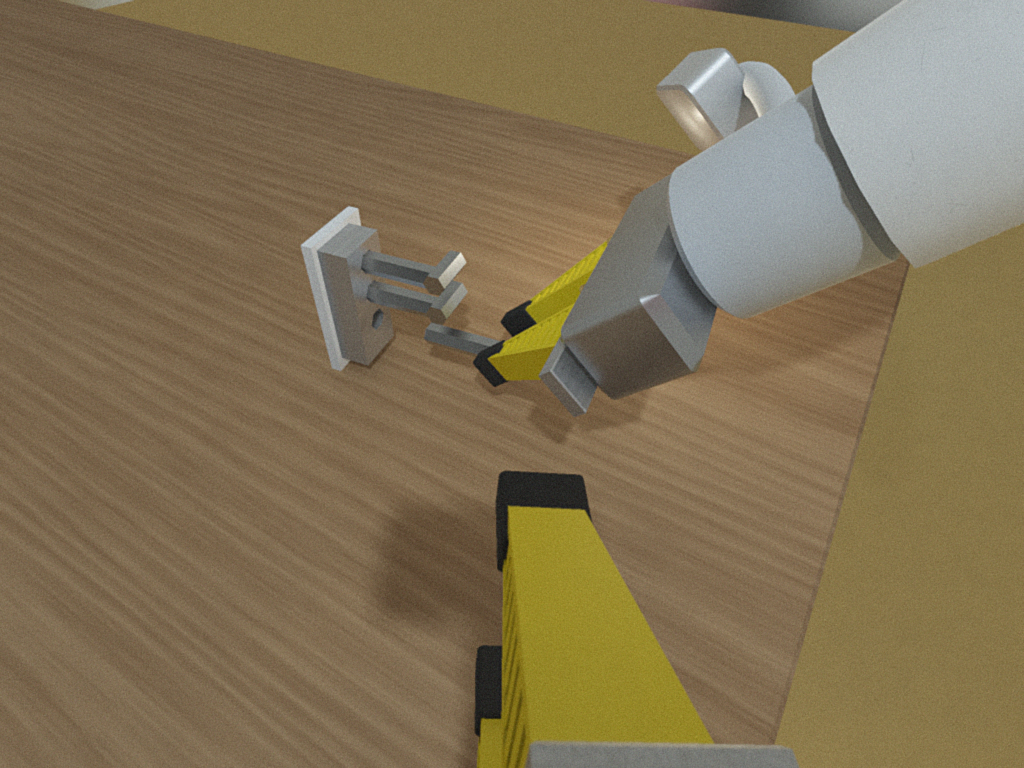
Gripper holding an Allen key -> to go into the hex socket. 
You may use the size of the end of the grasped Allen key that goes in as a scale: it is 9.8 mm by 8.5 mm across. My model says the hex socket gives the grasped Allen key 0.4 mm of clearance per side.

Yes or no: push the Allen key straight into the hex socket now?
Yes. It's lined up and straight, so guide it straight in.
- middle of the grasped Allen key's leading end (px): [428, 332]
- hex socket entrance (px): [377, 319]
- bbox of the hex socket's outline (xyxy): [371, 308, 383, 329]
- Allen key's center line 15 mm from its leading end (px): [458, 341]
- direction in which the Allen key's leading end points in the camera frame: [-0.92, -0.27, 0.27]
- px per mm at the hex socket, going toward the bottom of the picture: 2.2
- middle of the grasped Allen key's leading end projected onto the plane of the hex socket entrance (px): [377, 318]
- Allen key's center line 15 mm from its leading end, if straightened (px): [458, 341]
